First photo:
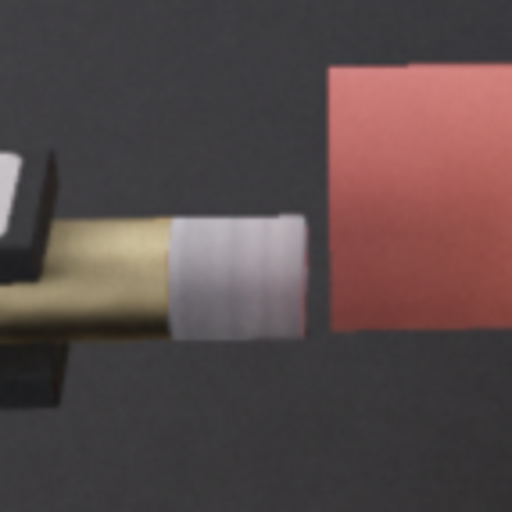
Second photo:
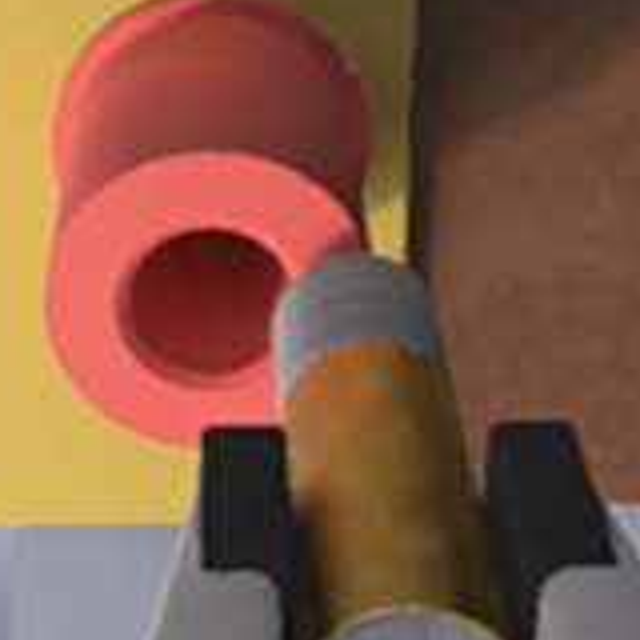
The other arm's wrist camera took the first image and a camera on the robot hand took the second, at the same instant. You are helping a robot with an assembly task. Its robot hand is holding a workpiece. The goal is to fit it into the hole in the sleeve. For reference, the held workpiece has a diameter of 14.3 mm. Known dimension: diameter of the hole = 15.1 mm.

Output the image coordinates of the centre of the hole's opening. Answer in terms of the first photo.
(330, 198)
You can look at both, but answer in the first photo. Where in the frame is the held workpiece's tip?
(306, 277)
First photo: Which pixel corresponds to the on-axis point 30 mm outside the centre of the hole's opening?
(67, 202)
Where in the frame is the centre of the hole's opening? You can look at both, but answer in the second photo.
(211, 308)
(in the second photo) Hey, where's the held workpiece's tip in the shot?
(355, 323)
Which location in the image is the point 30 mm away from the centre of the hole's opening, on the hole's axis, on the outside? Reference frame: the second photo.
(211, 497)
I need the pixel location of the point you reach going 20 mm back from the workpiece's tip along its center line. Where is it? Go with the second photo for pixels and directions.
(372, 446)
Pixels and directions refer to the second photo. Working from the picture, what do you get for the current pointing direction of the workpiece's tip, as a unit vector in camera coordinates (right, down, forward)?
[0.01, -0.51, 0.86]
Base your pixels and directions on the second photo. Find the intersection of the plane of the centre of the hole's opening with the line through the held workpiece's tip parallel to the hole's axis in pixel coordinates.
(352, 307)
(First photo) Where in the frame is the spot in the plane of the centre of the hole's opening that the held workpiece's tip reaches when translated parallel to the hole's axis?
(331, 277)
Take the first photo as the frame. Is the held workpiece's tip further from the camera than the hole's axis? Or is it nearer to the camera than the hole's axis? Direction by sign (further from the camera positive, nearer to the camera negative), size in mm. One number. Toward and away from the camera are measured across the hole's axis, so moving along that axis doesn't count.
8.7
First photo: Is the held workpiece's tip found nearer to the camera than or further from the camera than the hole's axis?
Further
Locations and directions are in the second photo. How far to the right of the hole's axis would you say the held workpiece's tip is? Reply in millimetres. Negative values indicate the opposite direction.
12.6
